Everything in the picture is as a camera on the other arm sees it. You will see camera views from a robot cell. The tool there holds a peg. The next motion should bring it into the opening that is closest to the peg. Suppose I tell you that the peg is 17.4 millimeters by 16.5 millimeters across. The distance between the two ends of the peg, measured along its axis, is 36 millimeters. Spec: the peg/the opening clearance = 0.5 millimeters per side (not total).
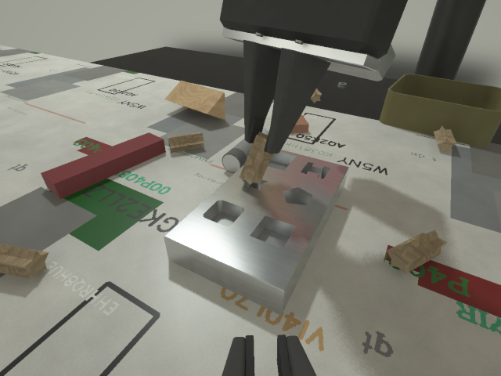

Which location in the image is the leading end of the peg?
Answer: [249, 178]

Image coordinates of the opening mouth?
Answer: [253, 182]

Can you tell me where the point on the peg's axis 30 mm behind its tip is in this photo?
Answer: [263, 144]

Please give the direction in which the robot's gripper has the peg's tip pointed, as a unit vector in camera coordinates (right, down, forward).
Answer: [-0.36, 0.82, 0.45]

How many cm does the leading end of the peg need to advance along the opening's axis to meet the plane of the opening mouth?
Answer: 0.44 cm

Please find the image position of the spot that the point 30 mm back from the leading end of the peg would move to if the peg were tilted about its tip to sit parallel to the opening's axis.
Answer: [249, 144]

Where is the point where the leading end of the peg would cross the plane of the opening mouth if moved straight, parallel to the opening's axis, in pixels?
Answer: [249, 183]

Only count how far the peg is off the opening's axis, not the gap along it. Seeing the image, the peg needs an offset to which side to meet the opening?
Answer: The right

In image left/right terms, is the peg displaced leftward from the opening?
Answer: Yes

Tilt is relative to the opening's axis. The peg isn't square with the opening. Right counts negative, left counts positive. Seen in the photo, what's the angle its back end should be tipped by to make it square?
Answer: 20°

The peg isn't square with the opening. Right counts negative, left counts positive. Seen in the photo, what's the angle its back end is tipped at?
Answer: -20°

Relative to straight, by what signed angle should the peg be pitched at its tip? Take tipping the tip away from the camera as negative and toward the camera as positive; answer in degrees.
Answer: -7°

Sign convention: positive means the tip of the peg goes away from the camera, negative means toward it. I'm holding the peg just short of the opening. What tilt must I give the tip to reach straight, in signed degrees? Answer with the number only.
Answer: 7

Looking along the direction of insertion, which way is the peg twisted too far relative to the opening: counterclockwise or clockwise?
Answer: clockwise

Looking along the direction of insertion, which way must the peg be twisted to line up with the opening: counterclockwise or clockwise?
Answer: counterclockwise
